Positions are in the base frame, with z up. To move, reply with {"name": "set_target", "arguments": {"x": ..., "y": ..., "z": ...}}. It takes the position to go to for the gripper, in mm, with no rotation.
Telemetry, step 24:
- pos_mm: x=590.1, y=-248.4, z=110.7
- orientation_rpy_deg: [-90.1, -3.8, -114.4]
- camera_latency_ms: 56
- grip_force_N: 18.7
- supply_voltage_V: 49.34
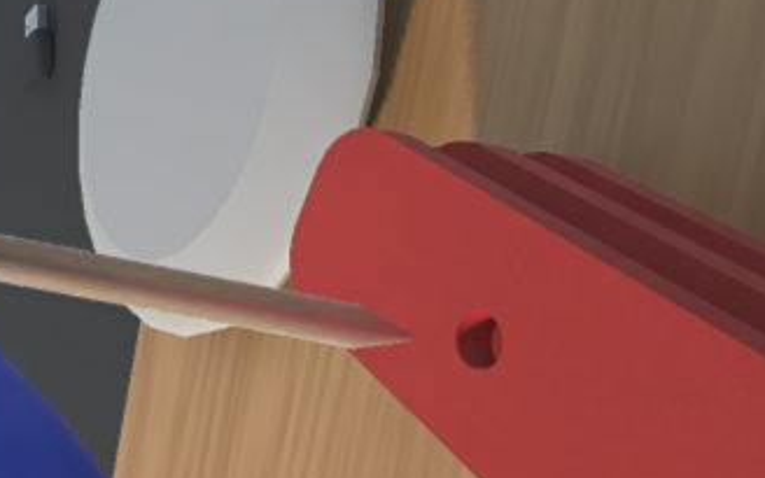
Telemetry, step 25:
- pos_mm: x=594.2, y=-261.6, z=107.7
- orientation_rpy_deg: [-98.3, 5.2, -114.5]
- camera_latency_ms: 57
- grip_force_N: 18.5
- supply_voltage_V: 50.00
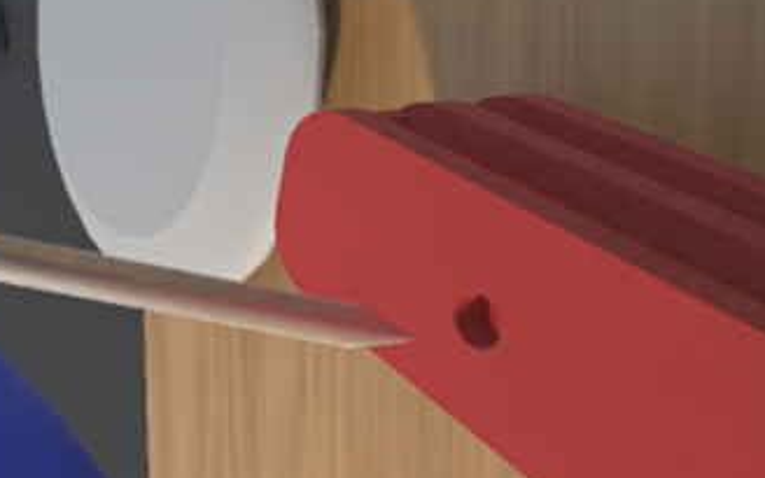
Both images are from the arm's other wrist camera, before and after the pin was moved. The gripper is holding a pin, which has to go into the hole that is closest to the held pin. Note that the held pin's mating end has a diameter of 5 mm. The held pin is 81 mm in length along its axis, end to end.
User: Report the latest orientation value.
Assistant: [-98.3, 5.2, -114.5]
